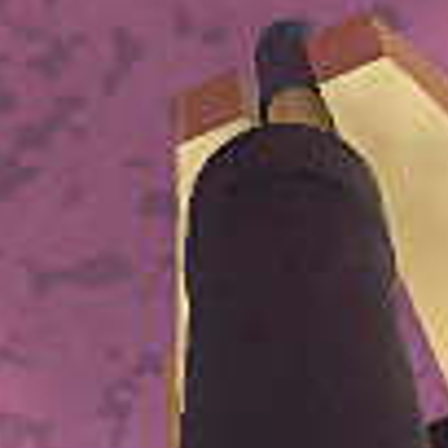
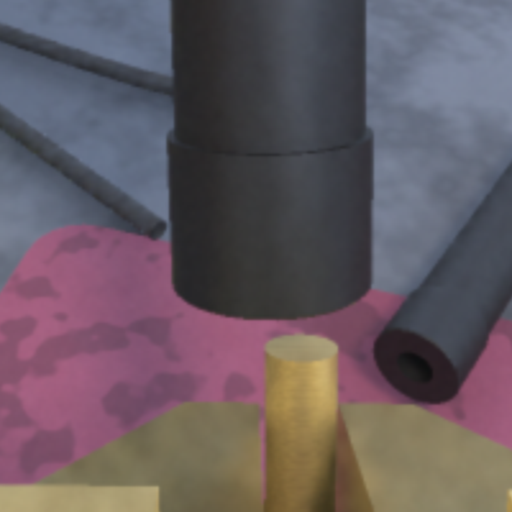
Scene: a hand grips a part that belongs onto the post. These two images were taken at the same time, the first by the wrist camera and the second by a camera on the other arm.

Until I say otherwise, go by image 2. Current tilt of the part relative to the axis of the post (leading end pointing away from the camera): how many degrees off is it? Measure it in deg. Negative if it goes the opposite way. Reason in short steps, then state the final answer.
If it were straight, the part would be seen about 72° from end-on
It's seen about 70° from end-on
Its back end leans 72 - 70 = 2° toward the camera, so its leading end points away from the camera
So: +2

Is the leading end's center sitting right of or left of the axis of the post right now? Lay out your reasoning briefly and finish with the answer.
Leading end at [271, 283], post at [301, 347]
Gap along the axis ≈ 5.9 mm
Pushed straight on, it lands at [271, 352]
Its miss has a component of 30.0 px left
Scale that way ≈ 12.15 px/mm
Offset = 30.0 / 12.15 = 2.5 mm
So: Left
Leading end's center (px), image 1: [285, 214]
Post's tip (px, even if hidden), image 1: [305, 171]
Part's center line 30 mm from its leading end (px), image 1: [297, 373]
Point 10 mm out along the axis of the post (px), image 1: [310, 206]
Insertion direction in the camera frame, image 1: [0.02, -0.21, 0.98]
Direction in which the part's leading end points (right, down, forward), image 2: [0.02, 0.97, 0.23]
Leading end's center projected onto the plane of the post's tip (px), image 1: [283, 193]
